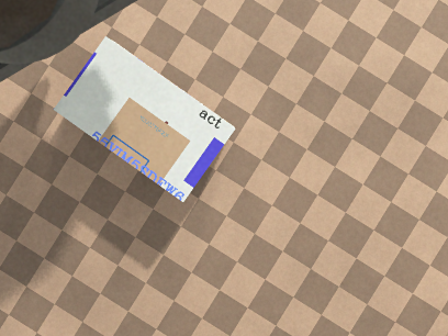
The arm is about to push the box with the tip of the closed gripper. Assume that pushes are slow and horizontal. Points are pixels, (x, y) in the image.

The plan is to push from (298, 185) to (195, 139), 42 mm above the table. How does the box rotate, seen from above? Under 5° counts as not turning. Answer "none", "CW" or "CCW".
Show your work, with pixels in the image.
In the image, it goes mostly left.
The center of mass is at (147, 118).
The push's line passes through the center of mass.
Pushing left, through the center of mass, slides it with almost no turn.
Answer: none
